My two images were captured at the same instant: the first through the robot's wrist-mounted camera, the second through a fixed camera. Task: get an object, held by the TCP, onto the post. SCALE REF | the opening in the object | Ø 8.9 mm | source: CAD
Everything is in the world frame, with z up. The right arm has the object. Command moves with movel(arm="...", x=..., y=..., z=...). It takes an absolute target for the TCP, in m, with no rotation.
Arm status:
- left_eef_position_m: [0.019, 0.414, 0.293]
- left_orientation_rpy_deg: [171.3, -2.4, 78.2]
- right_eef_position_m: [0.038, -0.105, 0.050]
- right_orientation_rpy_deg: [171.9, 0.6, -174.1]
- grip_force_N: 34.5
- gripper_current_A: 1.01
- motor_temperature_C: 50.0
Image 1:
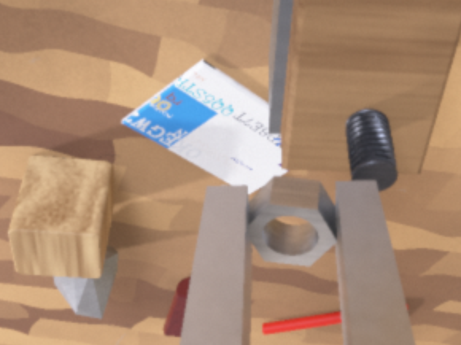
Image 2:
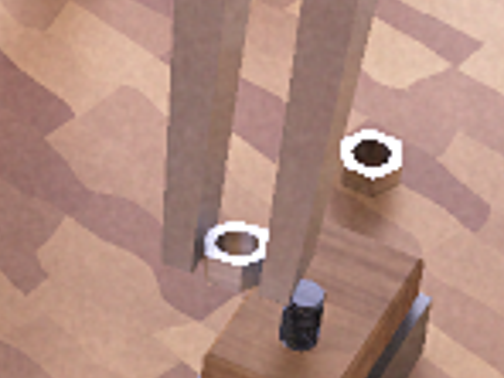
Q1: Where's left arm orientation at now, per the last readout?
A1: [171.3, -2.4, 78.2]
